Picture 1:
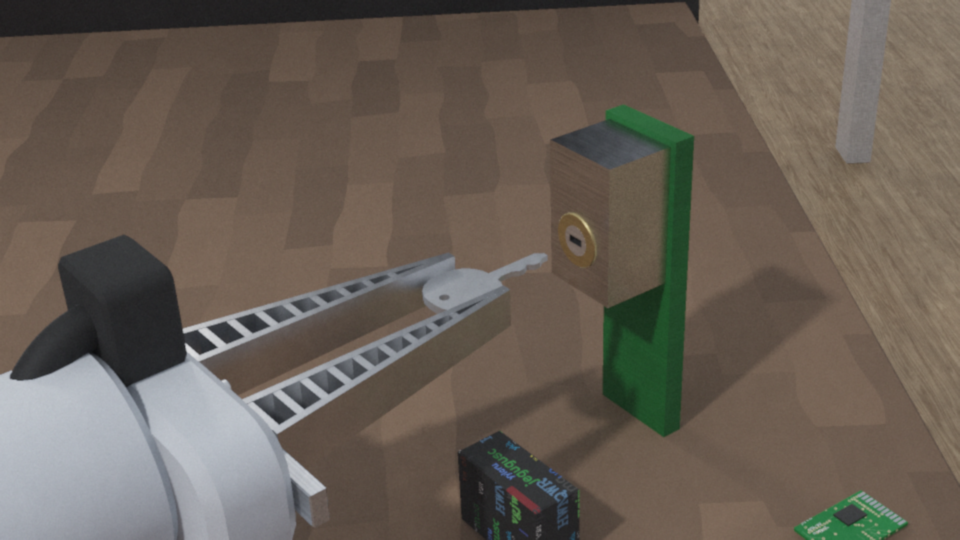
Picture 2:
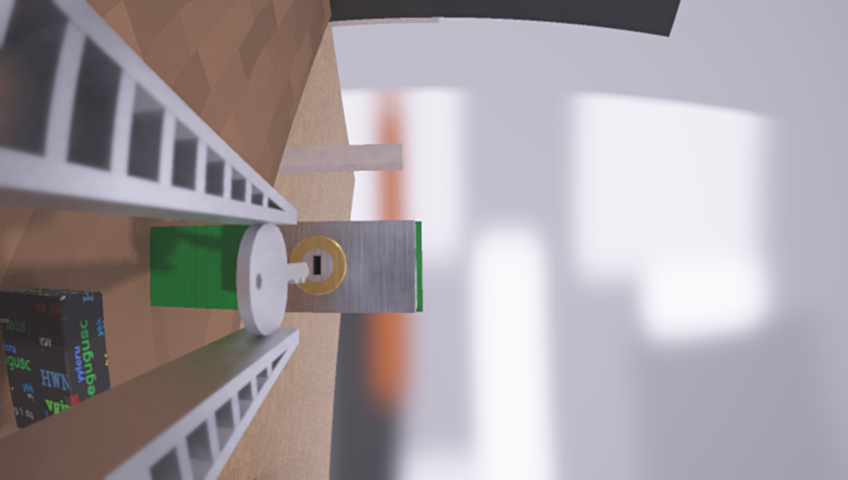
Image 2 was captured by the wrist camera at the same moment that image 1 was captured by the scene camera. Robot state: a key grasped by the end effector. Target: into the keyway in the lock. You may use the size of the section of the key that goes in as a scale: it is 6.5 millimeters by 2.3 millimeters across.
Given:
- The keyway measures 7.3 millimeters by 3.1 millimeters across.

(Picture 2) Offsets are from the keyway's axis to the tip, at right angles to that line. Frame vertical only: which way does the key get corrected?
Toward the top
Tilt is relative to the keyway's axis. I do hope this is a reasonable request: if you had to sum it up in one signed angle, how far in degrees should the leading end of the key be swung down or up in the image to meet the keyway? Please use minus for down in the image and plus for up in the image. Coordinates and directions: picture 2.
-2°
